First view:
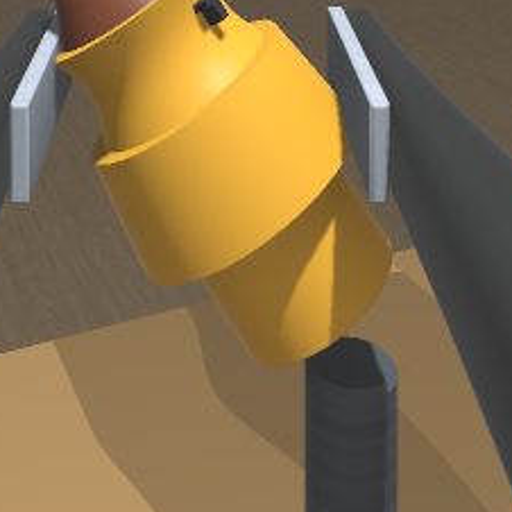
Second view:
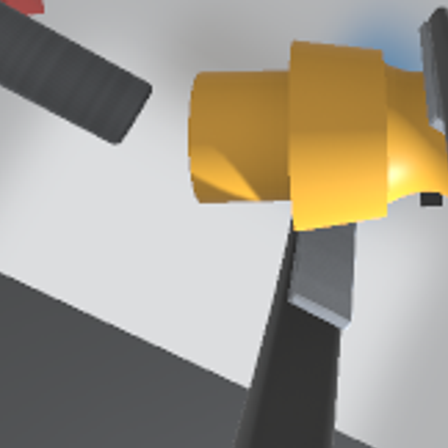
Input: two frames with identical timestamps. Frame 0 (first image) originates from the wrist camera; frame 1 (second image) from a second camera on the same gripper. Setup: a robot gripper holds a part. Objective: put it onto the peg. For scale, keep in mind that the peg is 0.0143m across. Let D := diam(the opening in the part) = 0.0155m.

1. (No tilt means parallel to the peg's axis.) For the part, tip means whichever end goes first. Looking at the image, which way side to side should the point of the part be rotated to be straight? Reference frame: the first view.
Left

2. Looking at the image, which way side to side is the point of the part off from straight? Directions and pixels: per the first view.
Right

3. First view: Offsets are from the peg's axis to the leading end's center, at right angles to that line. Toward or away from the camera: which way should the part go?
Away from the camera

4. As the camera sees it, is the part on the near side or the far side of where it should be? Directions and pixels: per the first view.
the near side
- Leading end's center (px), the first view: (319, 295)
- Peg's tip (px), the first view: (350, 361)
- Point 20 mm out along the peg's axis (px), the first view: (350, 232)
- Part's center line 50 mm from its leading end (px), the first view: (136, 14)
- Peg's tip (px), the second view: (136, 116)
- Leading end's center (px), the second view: (200, 137)
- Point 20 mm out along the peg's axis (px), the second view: (223, 163)
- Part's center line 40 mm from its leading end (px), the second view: (399, 132)
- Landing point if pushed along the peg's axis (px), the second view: (143, 106)
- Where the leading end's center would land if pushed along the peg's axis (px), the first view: (319, 378)

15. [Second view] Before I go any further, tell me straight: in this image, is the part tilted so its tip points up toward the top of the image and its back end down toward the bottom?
No

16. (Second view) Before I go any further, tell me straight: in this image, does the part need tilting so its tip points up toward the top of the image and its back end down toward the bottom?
Yes

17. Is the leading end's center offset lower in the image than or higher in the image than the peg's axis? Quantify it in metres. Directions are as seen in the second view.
Higher, 0.0024 m
